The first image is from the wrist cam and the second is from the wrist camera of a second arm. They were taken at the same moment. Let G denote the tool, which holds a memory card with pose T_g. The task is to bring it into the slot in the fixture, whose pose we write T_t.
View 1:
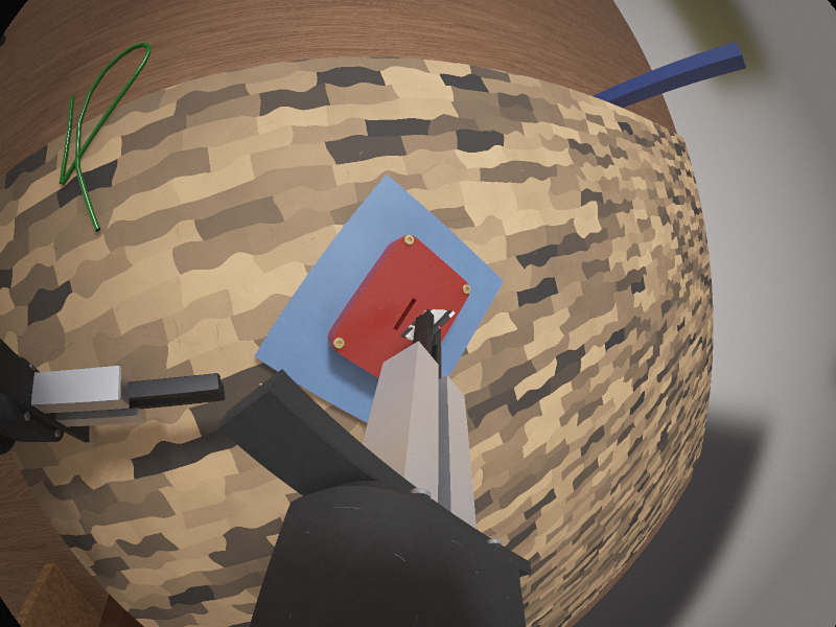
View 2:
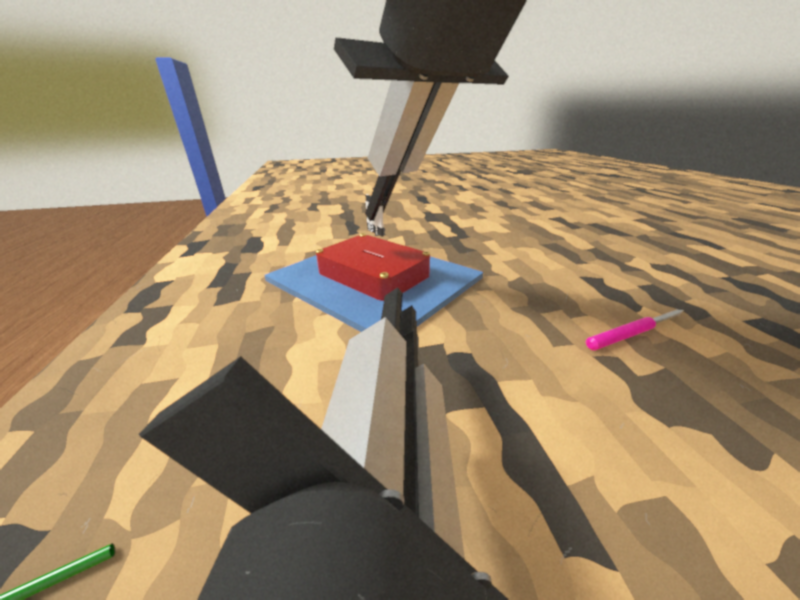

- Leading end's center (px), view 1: (414,323)
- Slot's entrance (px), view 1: (405,314)
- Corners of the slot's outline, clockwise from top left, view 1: (413,298), (416,300), (397,330), (393,328)
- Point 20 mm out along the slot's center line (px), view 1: (417,315)
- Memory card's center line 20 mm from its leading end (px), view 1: (429,325)
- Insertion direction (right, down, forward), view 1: [-0.45, -0.05, 0.89]
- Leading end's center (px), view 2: (375,233)
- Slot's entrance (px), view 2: (372,253)
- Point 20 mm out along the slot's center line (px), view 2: (371,233)
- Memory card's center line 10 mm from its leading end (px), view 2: (374,222)
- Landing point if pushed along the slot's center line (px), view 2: (376,255)
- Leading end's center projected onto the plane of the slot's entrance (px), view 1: (401,321)
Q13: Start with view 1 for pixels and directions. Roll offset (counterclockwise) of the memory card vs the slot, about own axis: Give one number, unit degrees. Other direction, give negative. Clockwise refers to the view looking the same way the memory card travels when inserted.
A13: -14
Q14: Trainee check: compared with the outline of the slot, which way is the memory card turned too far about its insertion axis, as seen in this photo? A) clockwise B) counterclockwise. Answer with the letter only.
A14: A
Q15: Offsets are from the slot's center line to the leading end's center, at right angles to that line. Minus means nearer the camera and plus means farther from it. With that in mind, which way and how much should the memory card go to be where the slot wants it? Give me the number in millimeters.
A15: +2.1 mm
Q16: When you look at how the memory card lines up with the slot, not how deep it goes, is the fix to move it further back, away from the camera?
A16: Yes
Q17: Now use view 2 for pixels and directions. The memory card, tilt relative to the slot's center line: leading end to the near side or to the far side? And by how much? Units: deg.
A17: 0°
